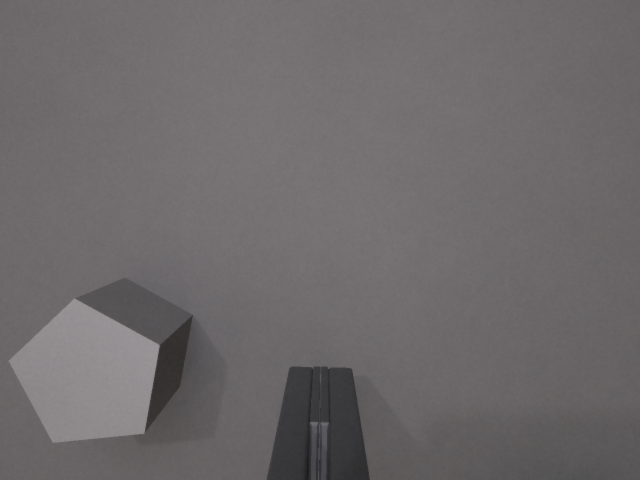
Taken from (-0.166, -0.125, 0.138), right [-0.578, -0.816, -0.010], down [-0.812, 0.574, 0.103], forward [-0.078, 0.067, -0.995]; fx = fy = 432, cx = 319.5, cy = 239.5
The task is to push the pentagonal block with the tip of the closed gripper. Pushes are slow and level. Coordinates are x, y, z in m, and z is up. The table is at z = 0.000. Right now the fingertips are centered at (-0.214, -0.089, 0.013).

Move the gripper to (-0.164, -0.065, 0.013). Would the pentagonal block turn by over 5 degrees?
Yes.

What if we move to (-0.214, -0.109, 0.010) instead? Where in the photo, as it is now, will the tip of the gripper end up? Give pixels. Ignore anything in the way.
(373, 356)

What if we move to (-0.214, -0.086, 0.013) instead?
(313, 400)
